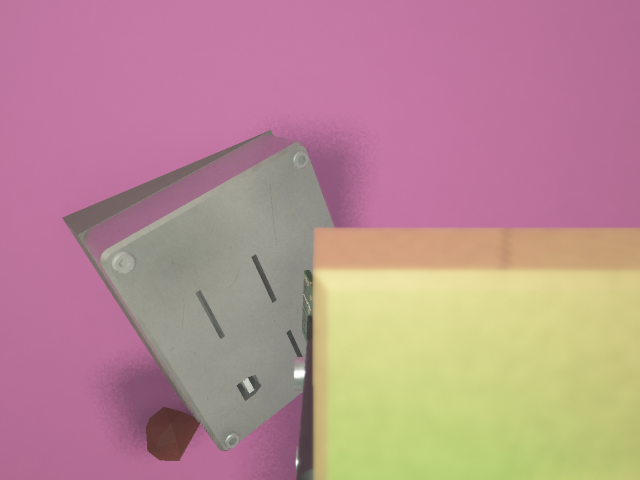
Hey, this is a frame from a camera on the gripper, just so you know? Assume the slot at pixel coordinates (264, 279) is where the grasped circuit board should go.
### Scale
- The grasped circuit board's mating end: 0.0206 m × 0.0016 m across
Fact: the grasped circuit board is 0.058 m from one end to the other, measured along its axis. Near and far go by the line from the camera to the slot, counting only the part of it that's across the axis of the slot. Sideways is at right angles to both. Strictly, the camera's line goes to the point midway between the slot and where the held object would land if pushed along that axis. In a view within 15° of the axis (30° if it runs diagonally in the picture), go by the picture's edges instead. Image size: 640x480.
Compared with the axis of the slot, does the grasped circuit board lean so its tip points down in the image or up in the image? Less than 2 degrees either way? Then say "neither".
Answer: Up
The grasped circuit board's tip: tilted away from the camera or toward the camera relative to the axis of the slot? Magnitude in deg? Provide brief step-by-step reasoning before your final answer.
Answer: Tip at [305, 301]
10 mm back along its center line: [313, 319]
If it were straight, that would be at [324, 313]
The difference has a component of 4.6 px toward the camera
At about 2.69 px/mm, that's 4.6 / 2.69 = 1.7 mm
Its rear end leans asin(1.7 / 10) = 10° that way, so its tip points away from the camera
Final answer: Away, 10 degrees
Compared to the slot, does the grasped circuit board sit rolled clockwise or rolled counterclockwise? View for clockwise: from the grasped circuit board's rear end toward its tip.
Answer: Clockwise
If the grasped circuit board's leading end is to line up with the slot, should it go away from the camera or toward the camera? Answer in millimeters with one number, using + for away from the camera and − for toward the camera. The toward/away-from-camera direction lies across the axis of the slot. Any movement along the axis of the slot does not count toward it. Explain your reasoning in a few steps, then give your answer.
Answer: Tip at [305, 301], slot at [264, 279]
Gap along the axis ≈ 35.9 mm
Pushed straight in, it lands at [249, 265]
Its miss has a component of 19.9 px toward the camera
Scale that way ≈ 2.37 px/mm
Offset = 19.9 / 2.37 = 8.4 mm
Final answer: +8.4
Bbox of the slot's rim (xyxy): [251, 254, 276, 303]
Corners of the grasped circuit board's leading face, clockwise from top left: [303, 270], [309, 269], [306, 330], [301, 330]
